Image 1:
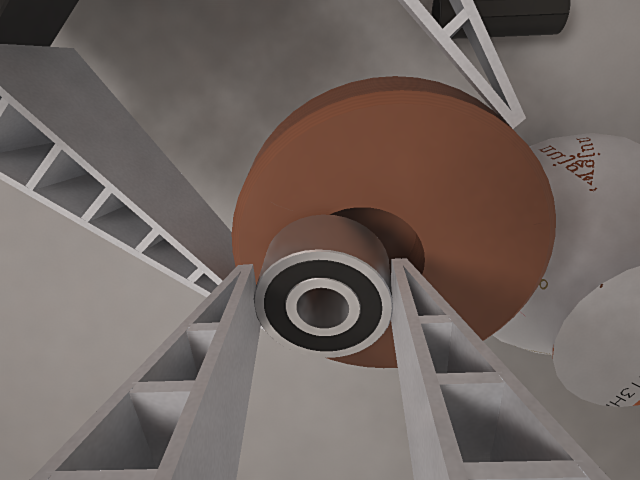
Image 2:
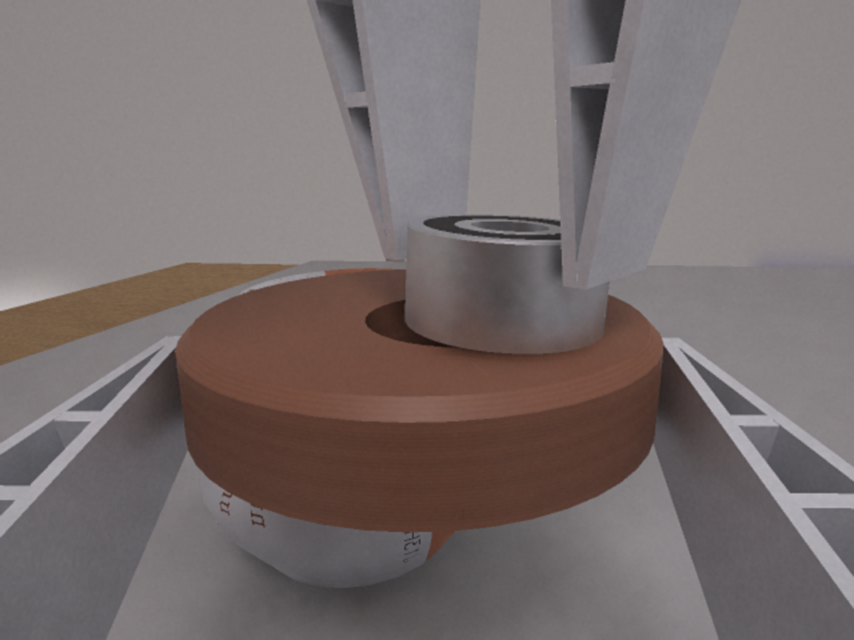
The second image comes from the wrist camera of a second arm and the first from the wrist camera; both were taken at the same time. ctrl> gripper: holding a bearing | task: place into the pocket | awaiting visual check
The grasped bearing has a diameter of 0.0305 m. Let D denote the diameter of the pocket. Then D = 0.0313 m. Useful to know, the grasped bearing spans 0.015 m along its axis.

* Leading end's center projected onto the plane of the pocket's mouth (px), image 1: (326, 267)
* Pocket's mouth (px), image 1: (360, 264)
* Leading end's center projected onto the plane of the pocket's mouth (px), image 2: (502, 326)
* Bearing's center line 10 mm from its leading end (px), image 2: (507, 258)
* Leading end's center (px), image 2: (502, 321)
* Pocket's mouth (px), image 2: (460, 317)
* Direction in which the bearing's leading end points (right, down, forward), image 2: [-0.04, 0.96, 0.28]
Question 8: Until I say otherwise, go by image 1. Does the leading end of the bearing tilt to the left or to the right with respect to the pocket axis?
Right
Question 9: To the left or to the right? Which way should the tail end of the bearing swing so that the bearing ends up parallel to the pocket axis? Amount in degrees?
2° right
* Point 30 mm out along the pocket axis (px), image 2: (461, 126)
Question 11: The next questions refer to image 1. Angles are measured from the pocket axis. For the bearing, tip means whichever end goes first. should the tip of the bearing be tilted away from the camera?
yes
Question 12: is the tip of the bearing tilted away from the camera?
no
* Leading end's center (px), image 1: (326, 269)
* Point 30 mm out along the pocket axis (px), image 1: (365, 351)
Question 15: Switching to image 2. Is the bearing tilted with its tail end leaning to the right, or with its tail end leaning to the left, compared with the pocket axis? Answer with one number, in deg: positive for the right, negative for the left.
3
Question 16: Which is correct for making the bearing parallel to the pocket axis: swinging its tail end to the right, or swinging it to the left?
Left
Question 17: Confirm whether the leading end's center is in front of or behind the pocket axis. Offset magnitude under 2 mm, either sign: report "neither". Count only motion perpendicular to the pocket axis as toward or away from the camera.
In front
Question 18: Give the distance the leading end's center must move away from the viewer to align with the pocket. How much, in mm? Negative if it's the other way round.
4.8
